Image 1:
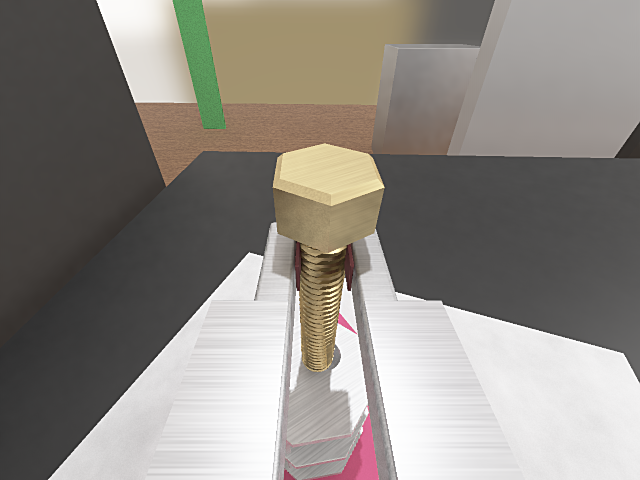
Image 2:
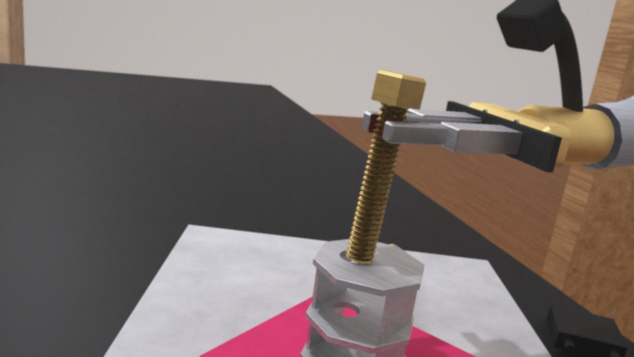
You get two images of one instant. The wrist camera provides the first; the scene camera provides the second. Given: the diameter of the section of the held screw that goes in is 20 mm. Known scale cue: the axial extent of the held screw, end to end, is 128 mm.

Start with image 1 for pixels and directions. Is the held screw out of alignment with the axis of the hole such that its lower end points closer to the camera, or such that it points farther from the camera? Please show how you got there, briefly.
If it were straight, the held screw would be seen about 29° from end-on
It's seen about 24° from end-on
Its top leans 29 - 24 = 5° closer to the camera, so its lower end points farther from the camera
Answer: Farther
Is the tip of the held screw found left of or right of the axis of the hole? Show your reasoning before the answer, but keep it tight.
Lower end at [317, 356], hole at [324, 354]
Gap along the axis ≈ 0.9 mm
Pushed straight in, it lands at [317, 357]
Its miss has a component of 7.6 px left
Scale that way ≈ 1.59 px/mm
Offset = 7.6 / 1.59 = 4.8 mm
Answer: Left
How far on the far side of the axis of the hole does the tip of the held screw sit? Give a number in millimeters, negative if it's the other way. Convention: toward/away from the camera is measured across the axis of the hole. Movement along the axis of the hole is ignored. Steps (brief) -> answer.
Image 1: lower end at [317, 356], hole at [324, 354]
Image 2: lower end at [359, 258], hole at [354, 256]
Let g be the gap along the axis, d the offset away from image 1's camera, and s the offset to the right in image 1
s ≈ -4.8 mm
In image 1 it looks -1.5 mm out along the axis: 0.49 g + 0.87 d + 0.02 s = -1.5
In image 2 it looks -0.6 mm out along the axis: 0.91 g - 0.18 d + 0.38 s = -0.6
Solving: g = 0.9 mm, d = -2.1 mm
Answer: -2.1
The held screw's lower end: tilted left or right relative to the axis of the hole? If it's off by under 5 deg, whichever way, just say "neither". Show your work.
Lower end at [317, 356]
50 mm back along its center line: [319, 312]
If it were straight, that would be at [317, 305]
The difference has a component of 1.9 px right
At about 1.99 px/mm, that's 1.9 / 1.99 = 1.0 mm
Its top leans asin(1.0 / 50) = 1° that way, so its lower end points left
Answer: neither
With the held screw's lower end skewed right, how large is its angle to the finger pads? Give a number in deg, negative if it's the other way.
-1
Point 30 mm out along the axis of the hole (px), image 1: [326, 326]
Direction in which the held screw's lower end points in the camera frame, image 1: [-0.01, 0.72, 0.69]
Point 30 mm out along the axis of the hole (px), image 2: [360, 216]
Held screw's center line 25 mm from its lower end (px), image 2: [367, 224]
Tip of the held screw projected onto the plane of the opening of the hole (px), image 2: [359, 259]
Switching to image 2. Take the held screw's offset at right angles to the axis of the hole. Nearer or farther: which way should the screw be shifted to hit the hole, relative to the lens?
Farther
